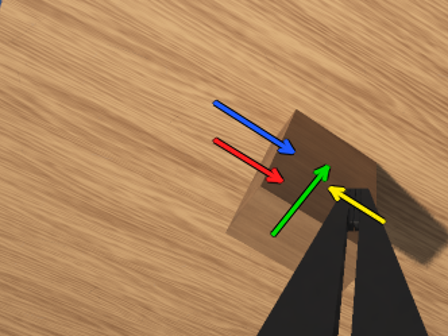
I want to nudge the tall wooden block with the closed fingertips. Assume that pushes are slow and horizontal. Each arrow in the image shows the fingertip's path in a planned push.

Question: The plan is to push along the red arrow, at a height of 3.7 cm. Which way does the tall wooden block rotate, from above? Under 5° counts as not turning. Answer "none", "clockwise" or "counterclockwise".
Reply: counterclockwise

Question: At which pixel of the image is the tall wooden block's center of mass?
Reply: [314, 191]

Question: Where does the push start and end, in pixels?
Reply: From [215, 140] to [280, 180]
